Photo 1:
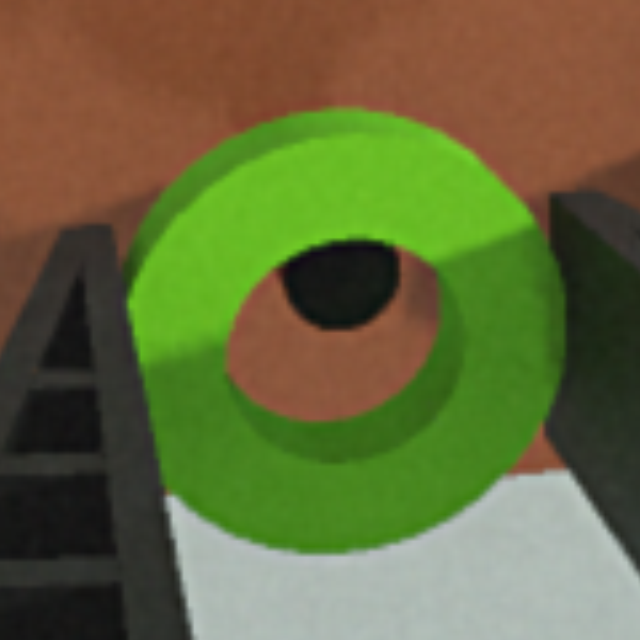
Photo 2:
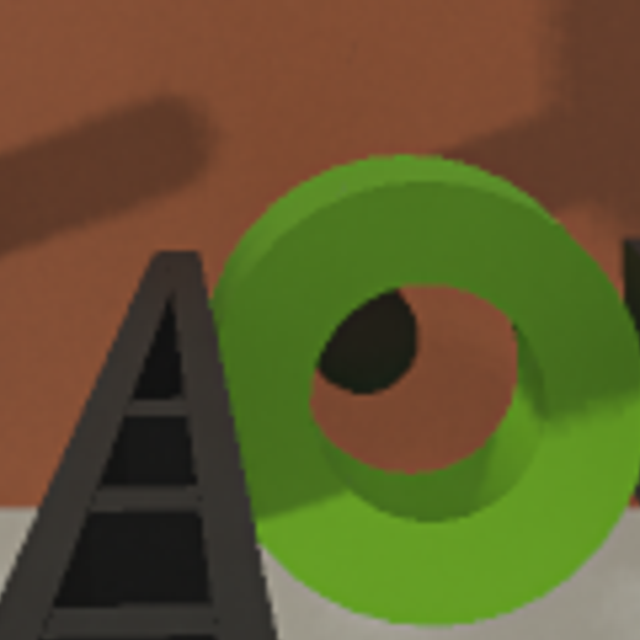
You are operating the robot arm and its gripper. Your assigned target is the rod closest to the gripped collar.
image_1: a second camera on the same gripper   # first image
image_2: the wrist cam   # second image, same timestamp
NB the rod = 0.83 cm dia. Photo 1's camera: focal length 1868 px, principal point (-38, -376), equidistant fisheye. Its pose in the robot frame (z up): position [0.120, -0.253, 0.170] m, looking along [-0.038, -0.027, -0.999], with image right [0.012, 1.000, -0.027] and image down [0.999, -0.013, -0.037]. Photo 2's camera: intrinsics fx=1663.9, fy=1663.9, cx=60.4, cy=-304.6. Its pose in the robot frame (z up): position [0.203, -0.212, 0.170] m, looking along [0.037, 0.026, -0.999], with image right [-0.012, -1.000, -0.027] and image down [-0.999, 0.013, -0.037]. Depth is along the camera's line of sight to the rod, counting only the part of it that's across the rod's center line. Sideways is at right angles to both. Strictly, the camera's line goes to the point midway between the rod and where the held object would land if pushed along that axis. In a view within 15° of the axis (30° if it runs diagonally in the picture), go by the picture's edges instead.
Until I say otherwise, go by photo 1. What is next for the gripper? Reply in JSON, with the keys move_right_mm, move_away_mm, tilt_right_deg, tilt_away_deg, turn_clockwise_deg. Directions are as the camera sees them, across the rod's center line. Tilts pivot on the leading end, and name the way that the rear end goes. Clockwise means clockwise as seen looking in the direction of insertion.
{"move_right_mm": 2.1, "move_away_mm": 0.5, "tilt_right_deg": 0, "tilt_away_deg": 0, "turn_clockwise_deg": 0}
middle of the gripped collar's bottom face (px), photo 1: (328, 315)
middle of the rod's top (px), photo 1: (342, 276)
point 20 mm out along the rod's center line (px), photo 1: (399, 376)
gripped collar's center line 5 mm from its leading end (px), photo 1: (341, 340)
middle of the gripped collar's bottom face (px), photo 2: (407, 361)
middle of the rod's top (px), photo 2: (362, 336)
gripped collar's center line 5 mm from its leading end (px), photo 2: (421, 389)
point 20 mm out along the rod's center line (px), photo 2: (413, 450)
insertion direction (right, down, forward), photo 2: [0.03, 0.04, 1.00]
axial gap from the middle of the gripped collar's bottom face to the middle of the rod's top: 6.7 mm
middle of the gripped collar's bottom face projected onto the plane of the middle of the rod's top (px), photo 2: (391, 328)
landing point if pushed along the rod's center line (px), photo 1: (312, 285)
